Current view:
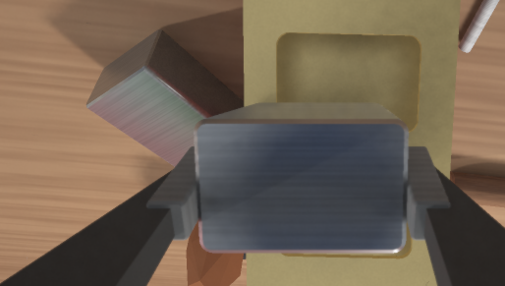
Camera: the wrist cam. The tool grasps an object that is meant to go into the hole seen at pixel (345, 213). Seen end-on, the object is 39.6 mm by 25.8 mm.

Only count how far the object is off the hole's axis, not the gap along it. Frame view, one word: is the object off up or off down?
up
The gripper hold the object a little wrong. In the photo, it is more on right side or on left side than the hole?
Left side
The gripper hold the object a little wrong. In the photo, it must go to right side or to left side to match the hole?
Right side
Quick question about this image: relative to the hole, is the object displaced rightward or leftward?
It's displaced leftward.
